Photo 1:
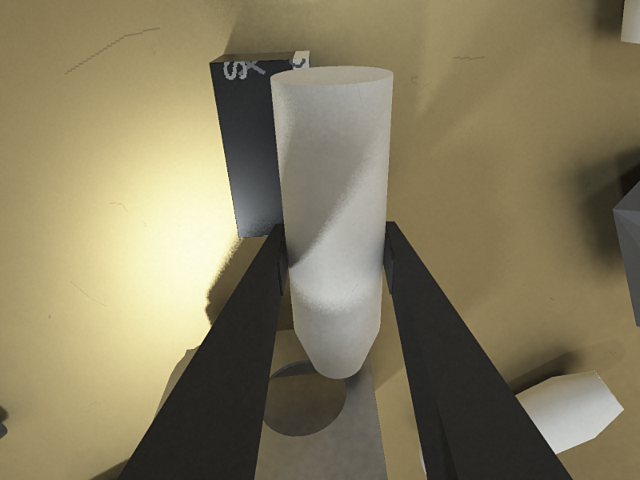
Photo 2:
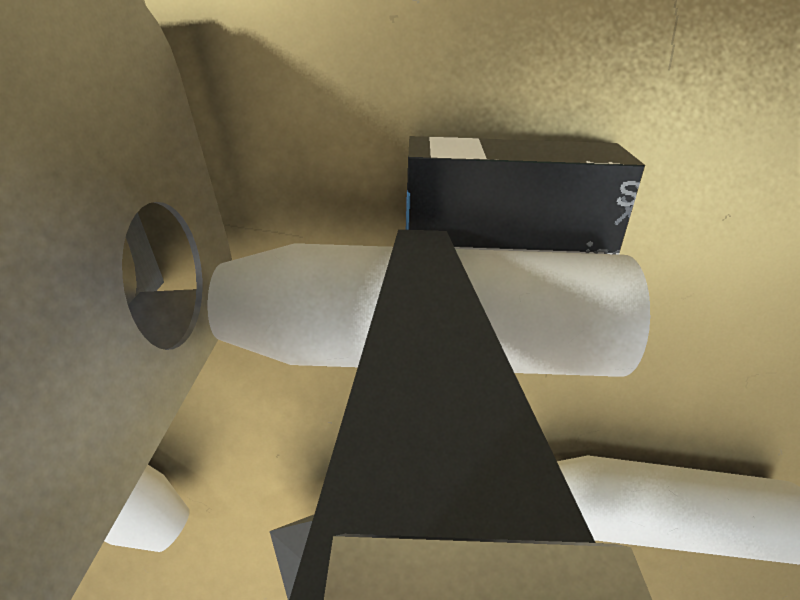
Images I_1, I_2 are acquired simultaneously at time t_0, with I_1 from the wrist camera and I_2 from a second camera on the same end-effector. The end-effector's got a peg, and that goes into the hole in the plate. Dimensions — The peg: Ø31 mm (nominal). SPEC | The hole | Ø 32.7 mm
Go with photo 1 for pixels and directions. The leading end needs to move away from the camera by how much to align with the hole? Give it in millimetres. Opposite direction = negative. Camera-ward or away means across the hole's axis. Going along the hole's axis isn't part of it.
-9

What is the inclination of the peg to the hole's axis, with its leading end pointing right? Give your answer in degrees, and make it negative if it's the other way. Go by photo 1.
-6

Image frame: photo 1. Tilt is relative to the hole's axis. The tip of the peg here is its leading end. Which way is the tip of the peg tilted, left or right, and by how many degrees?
Left, 6 degrees

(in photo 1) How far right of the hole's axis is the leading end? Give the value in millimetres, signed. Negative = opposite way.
+16
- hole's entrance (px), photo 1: (302, 394)
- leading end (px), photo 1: (337, 358)
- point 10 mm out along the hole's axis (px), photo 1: (297, 376)
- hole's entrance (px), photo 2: (168, 276)
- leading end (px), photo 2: (222, 301)
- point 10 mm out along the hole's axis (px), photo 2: (211, 274)
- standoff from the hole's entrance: 5 mm
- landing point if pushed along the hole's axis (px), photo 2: (204, 302)
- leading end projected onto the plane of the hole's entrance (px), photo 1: (338, 366)
